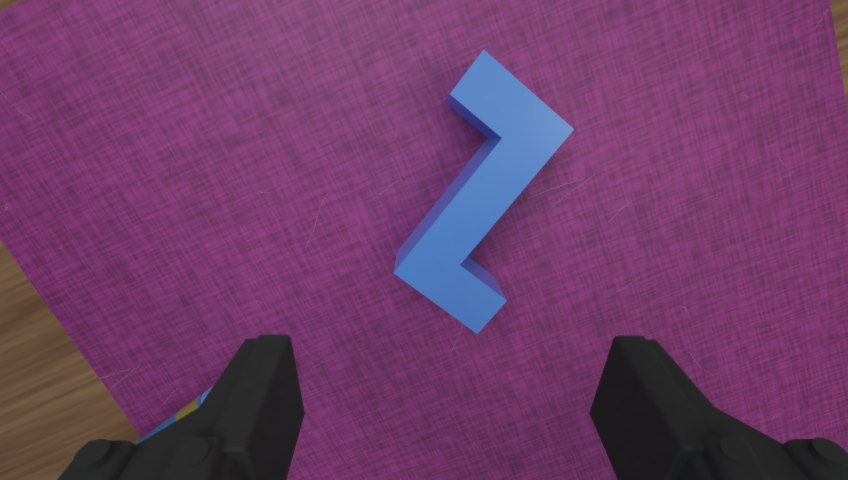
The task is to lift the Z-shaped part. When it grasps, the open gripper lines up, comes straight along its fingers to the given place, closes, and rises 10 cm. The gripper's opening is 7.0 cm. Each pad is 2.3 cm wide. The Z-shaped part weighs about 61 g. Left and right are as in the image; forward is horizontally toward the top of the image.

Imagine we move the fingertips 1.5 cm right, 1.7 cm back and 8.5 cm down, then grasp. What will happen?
It slips out as the fingers close.

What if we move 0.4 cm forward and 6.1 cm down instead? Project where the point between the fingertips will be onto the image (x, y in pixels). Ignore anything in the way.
(437, 273)

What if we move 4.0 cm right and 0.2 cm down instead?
(616, 371)

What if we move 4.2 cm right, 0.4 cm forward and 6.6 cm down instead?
(544, 270)

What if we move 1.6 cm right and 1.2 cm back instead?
(517, 420)
